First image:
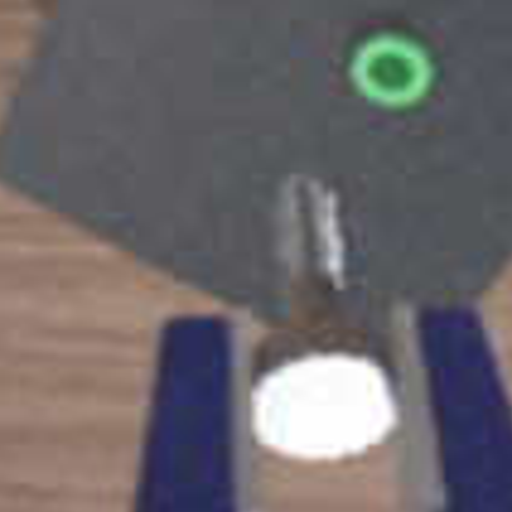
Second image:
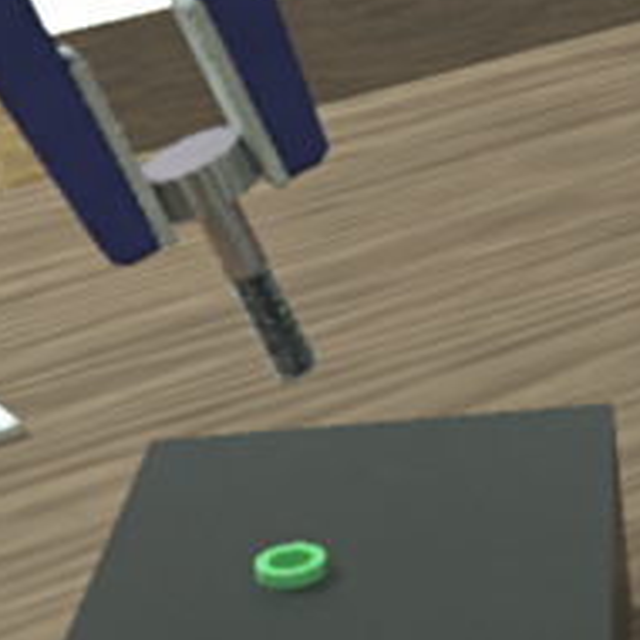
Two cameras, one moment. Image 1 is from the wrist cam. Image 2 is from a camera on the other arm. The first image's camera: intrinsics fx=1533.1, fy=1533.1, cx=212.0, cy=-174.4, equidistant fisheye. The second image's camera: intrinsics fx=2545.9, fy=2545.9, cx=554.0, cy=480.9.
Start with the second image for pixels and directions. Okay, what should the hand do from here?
Tilt the held screw's tail end 17° right and 2° away from the camera, pivoting on its leading end. Move the held screw 4.8 mm left and 2.0 mm toward the camera. Then guide it straight in.

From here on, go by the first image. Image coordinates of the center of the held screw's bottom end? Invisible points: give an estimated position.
(302, 194)

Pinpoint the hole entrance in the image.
(391, 72)

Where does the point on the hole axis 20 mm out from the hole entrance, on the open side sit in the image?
(358, 166)

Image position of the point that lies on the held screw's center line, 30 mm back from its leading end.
(321, 390)

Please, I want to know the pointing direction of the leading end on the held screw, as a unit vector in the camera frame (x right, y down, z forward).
[-0.01, -0.44, 0.90]

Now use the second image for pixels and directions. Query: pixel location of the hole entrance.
(290, 559)

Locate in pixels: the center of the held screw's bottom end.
(298, 371)

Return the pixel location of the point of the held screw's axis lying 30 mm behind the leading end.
(198, 172)

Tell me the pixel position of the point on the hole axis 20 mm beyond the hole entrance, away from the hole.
(269, 421)

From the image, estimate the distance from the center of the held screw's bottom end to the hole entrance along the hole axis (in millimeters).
25.6 mm

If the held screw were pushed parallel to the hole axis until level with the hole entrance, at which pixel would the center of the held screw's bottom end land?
(324, 547)

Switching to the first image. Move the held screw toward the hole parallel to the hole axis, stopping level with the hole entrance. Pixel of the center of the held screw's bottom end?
(350, 72)
